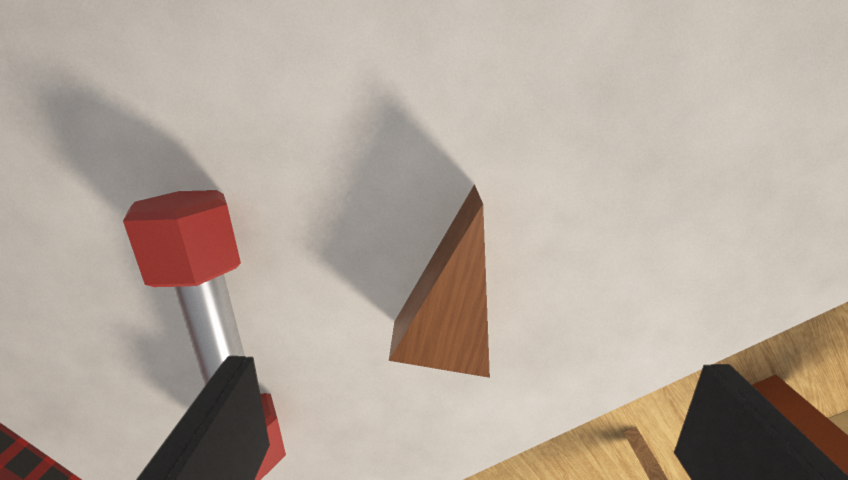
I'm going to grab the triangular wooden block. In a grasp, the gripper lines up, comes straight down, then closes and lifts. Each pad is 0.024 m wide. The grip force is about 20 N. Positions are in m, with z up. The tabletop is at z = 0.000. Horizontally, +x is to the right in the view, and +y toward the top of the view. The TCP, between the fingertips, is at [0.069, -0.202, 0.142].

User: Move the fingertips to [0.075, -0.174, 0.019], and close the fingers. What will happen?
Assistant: The fingers miss it, and close on air.
